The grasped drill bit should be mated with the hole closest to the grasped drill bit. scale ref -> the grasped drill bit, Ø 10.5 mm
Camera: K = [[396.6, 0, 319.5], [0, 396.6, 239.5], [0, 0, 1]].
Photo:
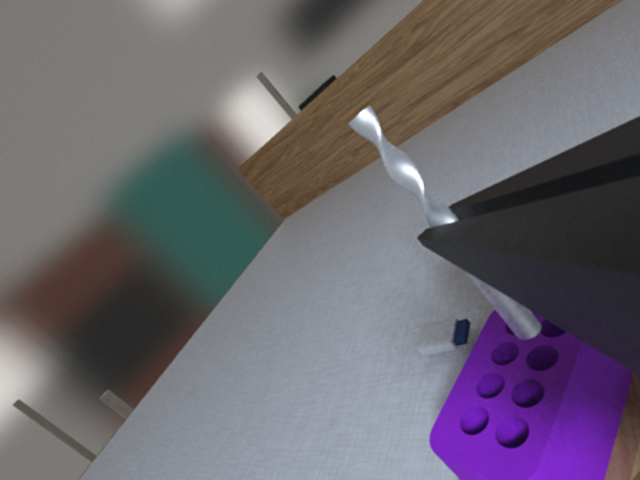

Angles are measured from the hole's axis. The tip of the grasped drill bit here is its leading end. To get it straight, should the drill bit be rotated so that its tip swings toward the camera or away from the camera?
Away from the camera
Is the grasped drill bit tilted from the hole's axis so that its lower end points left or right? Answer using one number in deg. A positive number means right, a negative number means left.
0
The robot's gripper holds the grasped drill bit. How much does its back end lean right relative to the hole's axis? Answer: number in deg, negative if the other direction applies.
0
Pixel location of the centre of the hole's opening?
(541, 357)
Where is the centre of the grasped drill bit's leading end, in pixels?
(530, 332)
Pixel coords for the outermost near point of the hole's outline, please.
(549, 368)
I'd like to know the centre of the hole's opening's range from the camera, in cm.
19.8 cm
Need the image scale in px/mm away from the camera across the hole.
1.9
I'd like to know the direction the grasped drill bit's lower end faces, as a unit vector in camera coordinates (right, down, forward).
[0.64, 0.76, 0.10]
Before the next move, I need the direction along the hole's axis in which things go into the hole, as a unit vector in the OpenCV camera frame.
[0.65, 0.72, 0.26]
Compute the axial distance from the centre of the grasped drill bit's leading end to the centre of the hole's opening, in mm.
14.1 mm
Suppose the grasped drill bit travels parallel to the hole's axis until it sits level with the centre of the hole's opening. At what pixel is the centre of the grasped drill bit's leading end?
(547, 354)
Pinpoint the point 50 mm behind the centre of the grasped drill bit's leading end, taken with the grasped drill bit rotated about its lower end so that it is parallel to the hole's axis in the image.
(463, 245)
